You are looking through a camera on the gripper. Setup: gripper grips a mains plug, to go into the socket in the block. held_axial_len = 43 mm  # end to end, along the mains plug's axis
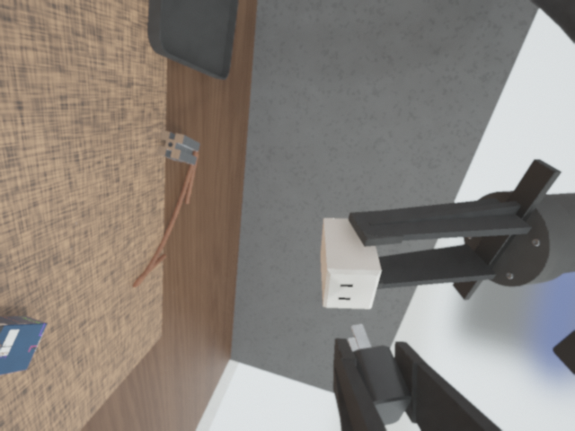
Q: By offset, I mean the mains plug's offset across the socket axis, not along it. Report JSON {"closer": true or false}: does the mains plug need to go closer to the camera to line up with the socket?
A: {"closer": true}
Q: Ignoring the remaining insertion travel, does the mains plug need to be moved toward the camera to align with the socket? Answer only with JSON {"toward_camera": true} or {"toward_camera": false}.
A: {"toward_camera": true}
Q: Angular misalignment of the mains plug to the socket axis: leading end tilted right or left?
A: left
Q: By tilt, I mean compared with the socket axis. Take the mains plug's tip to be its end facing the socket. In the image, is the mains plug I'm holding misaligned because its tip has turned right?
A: No
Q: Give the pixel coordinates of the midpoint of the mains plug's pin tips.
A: (354, 331)
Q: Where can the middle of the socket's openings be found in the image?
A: (345, 292)
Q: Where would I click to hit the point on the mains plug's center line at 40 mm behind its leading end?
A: (382, 408)
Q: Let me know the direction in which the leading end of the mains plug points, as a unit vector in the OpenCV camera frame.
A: [-0.16, -0.62, 0.77]
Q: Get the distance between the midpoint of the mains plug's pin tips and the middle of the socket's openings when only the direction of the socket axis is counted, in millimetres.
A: 21 mm
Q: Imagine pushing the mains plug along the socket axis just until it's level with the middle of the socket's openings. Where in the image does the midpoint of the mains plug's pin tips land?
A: (350, 300)
